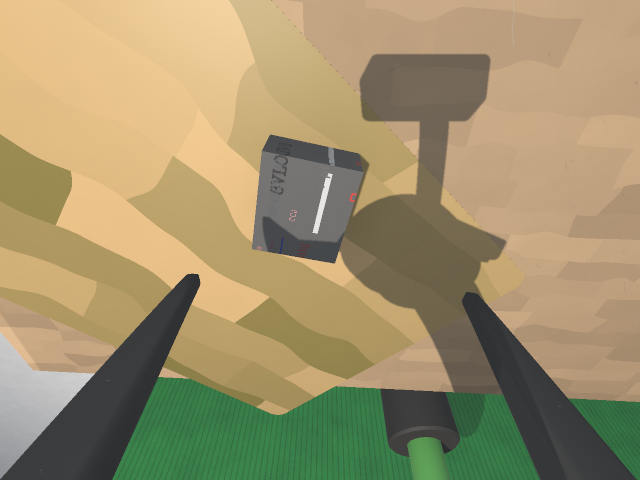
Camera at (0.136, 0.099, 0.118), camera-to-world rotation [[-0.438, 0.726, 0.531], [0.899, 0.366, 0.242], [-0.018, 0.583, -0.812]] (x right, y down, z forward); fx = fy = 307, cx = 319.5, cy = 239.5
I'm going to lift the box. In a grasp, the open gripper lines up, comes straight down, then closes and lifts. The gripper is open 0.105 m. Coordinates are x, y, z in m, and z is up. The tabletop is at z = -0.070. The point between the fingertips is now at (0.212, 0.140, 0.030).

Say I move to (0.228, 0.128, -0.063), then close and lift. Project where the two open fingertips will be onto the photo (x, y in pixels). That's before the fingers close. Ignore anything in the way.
(223, 191) and (382, 203)

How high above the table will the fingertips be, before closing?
0.007 m

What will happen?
It's held firmly, and lifts cleanly.
